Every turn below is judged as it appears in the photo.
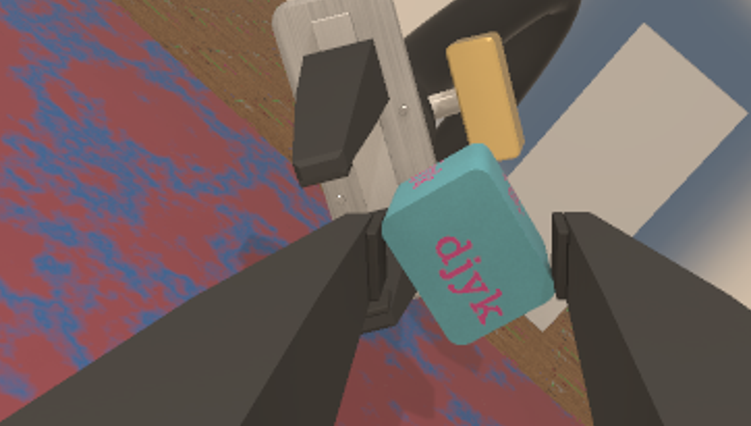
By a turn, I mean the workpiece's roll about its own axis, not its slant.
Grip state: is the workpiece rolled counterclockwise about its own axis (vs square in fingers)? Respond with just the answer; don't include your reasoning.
yes
